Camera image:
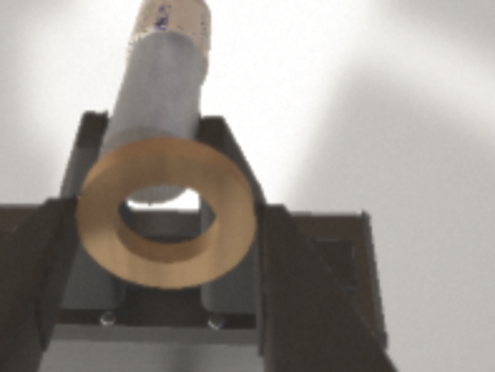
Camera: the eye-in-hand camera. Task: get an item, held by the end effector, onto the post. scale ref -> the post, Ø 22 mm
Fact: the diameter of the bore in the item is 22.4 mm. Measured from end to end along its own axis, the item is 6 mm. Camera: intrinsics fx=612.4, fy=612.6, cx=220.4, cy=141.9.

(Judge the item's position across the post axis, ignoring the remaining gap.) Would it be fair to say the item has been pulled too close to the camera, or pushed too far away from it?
pushed

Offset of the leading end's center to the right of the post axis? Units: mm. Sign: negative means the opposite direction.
5.9

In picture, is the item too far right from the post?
Yes
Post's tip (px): (147, 167)
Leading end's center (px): (167, 207)
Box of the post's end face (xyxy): [98, 126, 195, 205]
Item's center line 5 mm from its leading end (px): (166, 222)
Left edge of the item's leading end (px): (81, 195)
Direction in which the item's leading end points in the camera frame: [0.00, -0.57, 0.82]
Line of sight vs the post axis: 37°
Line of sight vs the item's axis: 41°
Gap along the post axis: 6.0 mm
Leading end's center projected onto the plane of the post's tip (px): (170, 190)
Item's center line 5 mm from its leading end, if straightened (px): (165, 222)
